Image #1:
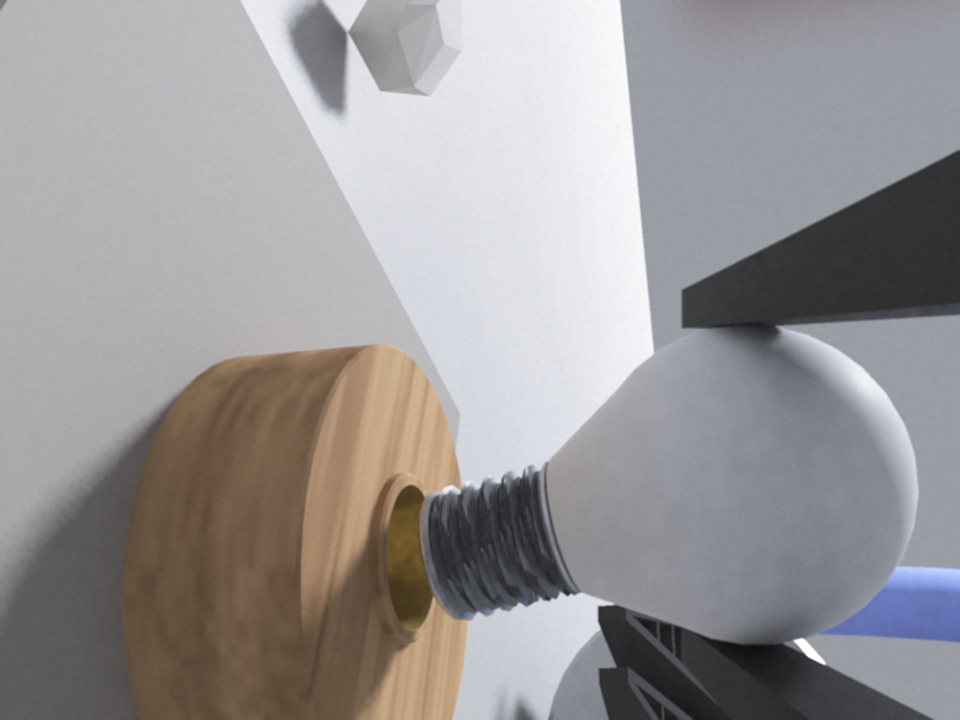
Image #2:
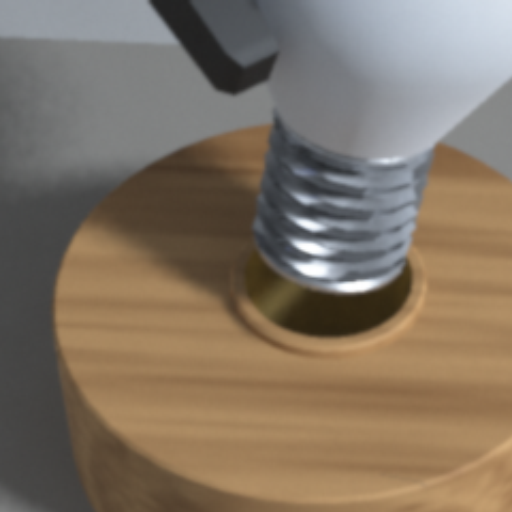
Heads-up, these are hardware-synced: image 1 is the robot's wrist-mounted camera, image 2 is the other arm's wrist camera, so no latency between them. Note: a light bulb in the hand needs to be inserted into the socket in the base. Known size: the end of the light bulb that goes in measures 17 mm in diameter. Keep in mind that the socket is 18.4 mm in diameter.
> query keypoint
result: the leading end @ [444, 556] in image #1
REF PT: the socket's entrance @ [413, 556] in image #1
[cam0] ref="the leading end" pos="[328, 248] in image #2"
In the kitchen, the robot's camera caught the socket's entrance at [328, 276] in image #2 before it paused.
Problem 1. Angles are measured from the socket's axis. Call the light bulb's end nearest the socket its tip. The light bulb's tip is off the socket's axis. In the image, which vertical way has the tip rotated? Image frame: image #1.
Down
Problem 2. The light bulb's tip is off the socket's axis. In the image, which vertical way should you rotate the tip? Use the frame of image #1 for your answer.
Up
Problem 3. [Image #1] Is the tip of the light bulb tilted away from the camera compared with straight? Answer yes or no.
yes
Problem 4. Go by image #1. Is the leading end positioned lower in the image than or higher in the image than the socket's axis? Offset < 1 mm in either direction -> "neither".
neither
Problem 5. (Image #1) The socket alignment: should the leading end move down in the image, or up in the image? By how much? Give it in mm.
0.0 mm
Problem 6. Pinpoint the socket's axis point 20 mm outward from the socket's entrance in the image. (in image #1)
[566, 552]
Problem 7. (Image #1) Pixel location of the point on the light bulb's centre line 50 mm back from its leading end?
[849, 455]
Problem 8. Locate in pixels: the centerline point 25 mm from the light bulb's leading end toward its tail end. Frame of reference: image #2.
[374, 37]
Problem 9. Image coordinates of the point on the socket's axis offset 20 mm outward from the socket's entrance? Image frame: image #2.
[330, 130]
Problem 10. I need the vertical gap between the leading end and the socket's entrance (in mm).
4.2 mm
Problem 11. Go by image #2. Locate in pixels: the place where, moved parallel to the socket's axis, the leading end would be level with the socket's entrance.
[328, 276]
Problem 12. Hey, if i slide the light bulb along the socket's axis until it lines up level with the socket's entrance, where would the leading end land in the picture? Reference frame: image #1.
[413, 556]
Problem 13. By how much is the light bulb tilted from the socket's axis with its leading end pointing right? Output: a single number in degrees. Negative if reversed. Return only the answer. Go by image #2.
-9
